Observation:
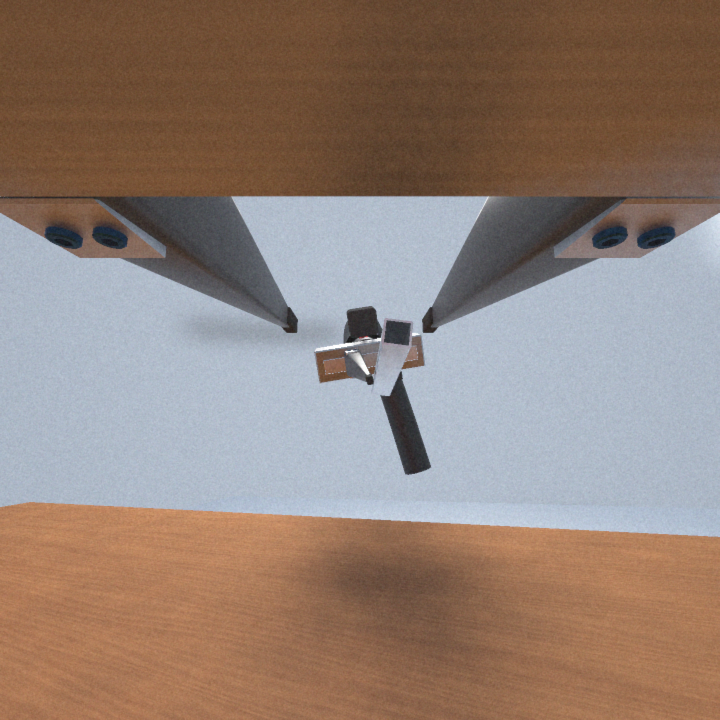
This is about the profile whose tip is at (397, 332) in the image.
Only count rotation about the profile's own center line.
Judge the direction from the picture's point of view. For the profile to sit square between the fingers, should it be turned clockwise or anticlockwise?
Anticlockwise
